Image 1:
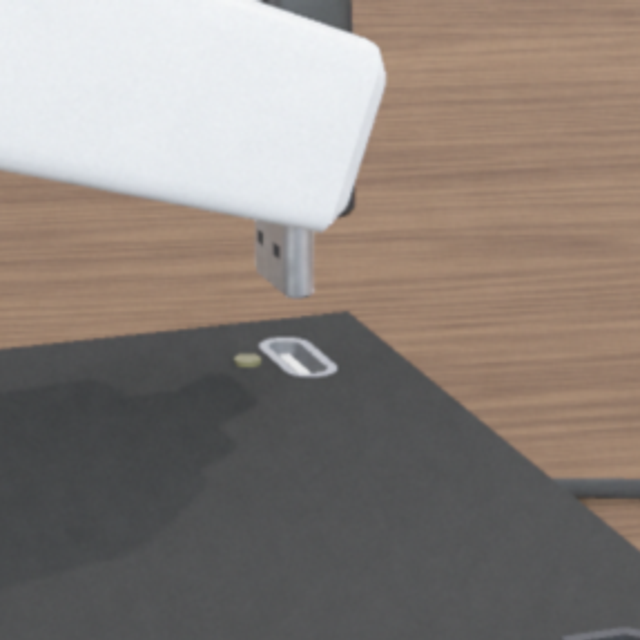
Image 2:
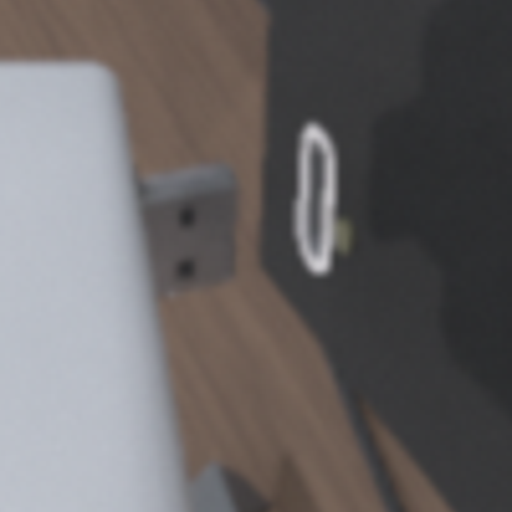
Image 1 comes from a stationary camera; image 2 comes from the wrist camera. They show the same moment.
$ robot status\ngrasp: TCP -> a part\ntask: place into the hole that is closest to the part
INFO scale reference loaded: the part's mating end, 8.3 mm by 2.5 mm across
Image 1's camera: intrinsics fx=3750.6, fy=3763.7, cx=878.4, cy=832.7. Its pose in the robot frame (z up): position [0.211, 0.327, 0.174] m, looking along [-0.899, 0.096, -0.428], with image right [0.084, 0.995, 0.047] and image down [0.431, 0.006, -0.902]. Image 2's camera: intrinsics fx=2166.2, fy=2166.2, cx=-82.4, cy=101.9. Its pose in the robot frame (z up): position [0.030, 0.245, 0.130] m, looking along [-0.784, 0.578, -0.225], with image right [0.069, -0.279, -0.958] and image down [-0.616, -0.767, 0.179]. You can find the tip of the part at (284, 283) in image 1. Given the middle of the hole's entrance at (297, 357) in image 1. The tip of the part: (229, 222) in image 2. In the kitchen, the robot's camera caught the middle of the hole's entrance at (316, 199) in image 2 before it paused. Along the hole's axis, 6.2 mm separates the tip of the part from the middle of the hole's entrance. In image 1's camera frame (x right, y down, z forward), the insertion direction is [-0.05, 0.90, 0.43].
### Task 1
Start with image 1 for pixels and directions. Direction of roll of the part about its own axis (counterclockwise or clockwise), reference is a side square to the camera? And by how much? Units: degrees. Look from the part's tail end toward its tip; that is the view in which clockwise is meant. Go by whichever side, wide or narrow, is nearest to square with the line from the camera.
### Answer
19° counterclockwise
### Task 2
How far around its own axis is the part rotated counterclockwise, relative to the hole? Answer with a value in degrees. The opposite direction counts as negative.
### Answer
0
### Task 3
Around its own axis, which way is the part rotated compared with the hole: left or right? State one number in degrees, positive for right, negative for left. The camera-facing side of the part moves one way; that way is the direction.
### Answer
0
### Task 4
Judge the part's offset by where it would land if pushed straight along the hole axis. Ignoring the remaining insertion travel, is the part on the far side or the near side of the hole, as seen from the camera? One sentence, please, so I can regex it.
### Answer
It is on the near side.
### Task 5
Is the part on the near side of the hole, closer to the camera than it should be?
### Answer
Yes
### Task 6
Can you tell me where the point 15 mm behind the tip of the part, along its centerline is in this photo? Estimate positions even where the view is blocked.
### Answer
(280, 93)
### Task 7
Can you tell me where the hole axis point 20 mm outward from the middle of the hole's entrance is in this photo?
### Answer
(292, 107)
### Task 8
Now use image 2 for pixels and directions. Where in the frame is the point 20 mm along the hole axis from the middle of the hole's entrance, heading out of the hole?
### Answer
(5, 263)
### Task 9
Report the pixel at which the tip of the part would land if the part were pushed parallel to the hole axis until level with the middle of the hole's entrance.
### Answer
(325, 202)
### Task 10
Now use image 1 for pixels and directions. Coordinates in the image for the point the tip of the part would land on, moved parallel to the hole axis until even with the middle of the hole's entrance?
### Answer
(286, 360)
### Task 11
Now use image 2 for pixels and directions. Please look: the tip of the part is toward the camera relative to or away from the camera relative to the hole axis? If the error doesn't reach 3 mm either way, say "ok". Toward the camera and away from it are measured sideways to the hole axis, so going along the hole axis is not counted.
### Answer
ok
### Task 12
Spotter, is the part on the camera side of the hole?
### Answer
Yes
